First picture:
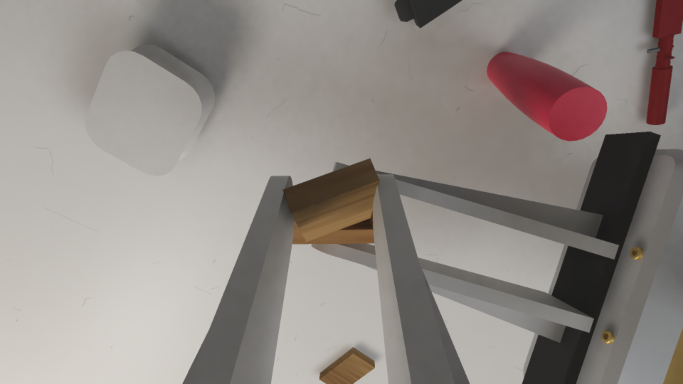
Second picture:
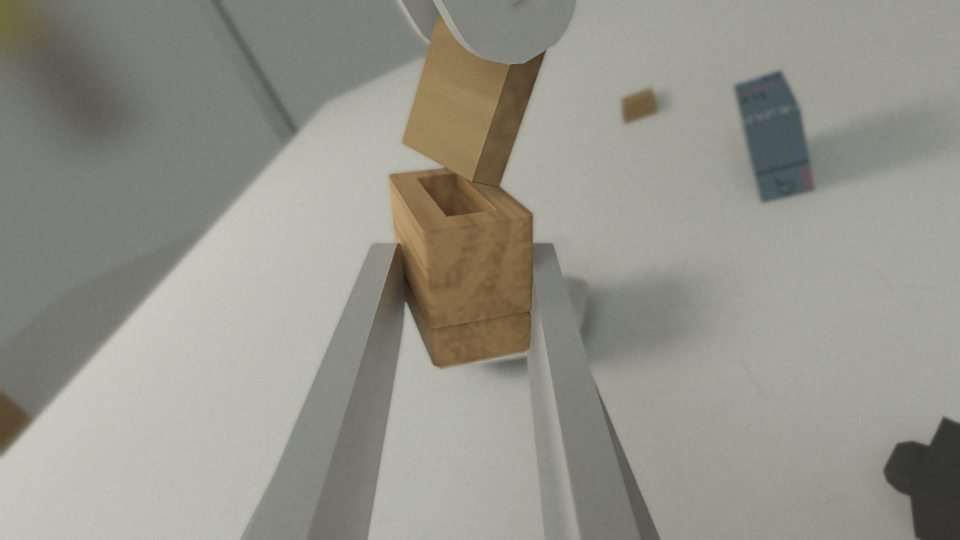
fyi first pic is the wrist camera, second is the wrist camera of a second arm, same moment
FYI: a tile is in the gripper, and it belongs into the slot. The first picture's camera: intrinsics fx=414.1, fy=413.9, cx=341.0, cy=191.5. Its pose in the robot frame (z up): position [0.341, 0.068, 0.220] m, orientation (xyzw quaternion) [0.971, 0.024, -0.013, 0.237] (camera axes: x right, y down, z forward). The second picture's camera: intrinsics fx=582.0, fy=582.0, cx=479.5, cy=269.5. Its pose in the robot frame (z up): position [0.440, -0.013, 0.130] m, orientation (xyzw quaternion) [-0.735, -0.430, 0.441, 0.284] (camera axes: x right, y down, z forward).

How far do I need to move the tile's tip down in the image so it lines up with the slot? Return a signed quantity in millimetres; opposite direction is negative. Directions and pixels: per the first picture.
-0.5
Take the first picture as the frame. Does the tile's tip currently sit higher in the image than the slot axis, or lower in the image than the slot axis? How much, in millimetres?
Lower, 0.5 mm
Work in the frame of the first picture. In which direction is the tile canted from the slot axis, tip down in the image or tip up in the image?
Down
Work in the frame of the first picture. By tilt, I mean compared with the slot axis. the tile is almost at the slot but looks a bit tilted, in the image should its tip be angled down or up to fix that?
its tip should be angled up.
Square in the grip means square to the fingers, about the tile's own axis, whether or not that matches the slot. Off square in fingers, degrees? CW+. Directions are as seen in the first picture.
-20°
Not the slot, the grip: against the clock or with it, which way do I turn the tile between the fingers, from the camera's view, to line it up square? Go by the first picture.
with
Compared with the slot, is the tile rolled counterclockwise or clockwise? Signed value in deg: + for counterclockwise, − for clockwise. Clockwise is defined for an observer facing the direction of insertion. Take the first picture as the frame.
+20
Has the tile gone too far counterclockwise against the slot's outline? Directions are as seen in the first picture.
Yes
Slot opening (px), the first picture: (337, 217)
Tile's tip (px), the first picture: (335, 221)
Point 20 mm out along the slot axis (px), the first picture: (336, 227)
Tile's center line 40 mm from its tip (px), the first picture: (331, 185)
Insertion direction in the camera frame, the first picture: [0.00, -0.09, 1.00]
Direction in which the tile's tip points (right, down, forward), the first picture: [0.01, 0.28, 0.96]
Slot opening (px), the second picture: (452, 192)
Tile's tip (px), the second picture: (447, 164)
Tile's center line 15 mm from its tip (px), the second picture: (473, 81)
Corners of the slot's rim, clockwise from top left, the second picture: (416, 177), (456, 172), (495, 209), (447, 216)
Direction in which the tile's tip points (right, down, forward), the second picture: [-0.32, 0.90, 0.29]
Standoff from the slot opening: 5.0 mm
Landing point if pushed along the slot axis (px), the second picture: (449, 191)
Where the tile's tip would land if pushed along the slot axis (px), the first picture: (335, 219)
